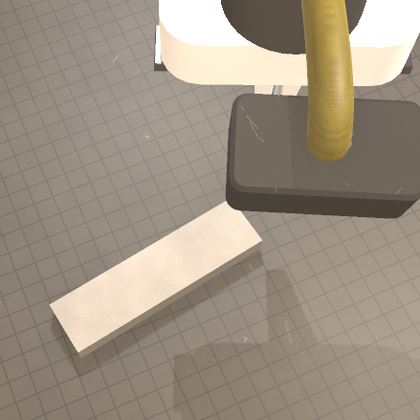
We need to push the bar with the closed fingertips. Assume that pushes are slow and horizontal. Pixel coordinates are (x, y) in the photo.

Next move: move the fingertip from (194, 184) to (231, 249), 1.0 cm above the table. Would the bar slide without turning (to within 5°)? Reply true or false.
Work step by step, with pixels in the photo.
In the photo, it goes mostly down.
The center of mass is at (158, 275).
The push's line passes right of the center of mass.
Pushing down, right of the center of mass, turns it clockwise.
Answer: false
